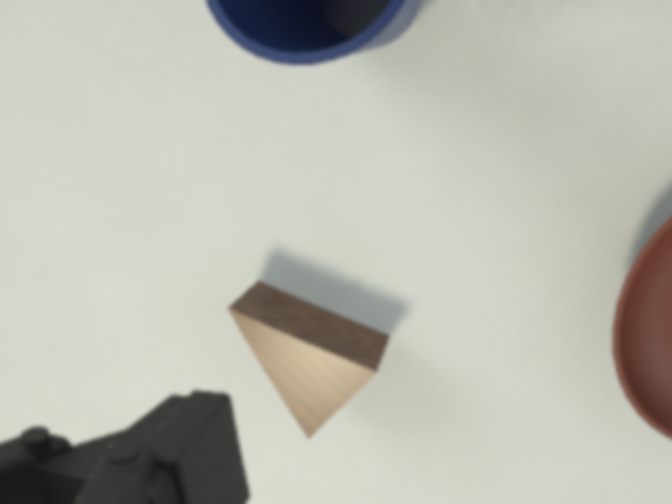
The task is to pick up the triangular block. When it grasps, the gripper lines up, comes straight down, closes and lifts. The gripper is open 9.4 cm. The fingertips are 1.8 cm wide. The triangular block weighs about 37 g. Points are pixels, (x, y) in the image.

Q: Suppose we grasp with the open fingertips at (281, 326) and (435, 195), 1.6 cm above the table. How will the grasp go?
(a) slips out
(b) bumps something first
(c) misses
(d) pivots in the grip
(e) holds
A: b
